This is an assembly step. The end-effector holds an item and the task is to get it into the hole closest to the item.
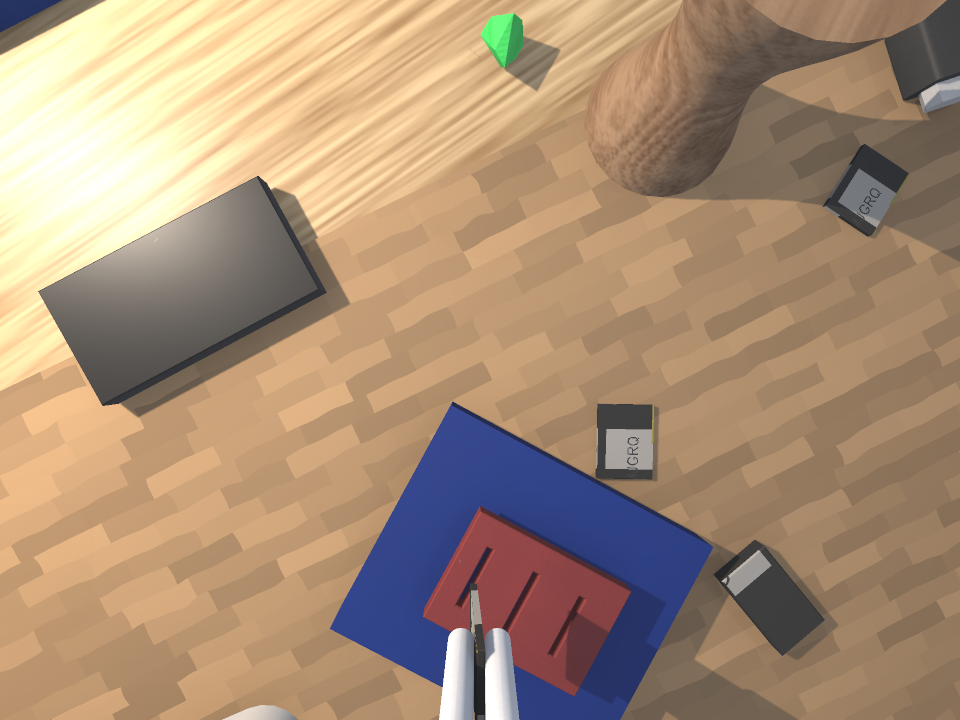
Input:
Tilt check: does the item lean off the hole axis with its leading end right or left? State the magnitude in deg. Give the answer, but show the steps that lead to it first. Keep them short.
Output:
Leading end at (473, 620)
30 mm back along its center line: (480, 692)
If it were straight, that would be at (475, 689)
The difference has a component of 4.9 px right
At about 4.0 px/mm, that's 4.9 / 4.0 = 1.2 mm
Its back end leans asin(1.2 / 30) = 2° that way, so its leading end points left
Answer: 2° left

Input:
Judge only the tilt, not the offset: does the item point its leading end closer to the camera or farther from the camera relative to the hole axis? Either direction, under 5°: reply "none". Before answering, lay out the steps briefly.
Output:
Leading end at (473, 620)
30 mm back along its center line: (480, 692)
If it were straight, that would be at (475, 689)
The difference has a component of 2.5 px farther from the camera
At about 3.97 px/mm, that's 2.5 / 3.97 = 0.6 mm
Its back end leans asin(0.6 / 30) = 1° that way, so its leading end points closer to the camera
Answer: none

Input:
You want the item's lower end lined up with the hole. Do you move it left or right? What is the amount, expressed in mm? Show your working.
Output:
Leading end at (473, 620), hole at (474, 578)
Gap along the axis ≈ 25.2 mm
Pushed straight in, it lands at (472, 581)
Its miss has a component of 2.4 px left
Scale that way ≈ 2.7 px/mm
Offset = 2.4 / 2.7 = 0.9 mm
Answer: 0.9 mm right

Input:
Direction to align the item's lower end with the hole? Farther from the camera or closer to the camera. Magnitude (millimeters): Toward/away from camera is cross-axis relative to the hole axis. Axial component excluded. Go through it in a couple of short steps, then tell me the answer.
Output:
Leading end at (473, 620), hole at (474, 578)
Gap along the axis ≈ 25.2 mm
Pushed straight in, it lands at (472, 581)
Its miss has a component of 3.2 px farther from the camera
Scale that way ≈ 2.69 px/mm
Offset = 3.2 / 2.69 = 1.2 mm
Answer: 1.2 mm closer

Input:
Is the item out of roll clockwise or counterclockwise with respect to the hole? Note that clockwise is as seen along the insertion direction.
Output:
counterclockwise

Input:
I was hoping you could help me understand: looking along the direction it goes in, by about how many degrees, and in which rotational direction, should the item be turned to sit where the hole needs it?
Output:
29° clockwise
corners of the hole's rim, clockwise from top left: (487, 547), (493, 550), (461, 608), (456, 605)
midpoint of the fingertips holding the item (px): (479, 668)
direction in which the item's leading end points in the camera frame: [-0.07, -0.03, 1.00]
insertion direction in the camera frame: [-0.03, -0.01, 1.00]
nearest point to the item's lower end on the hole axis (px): (476, 616)
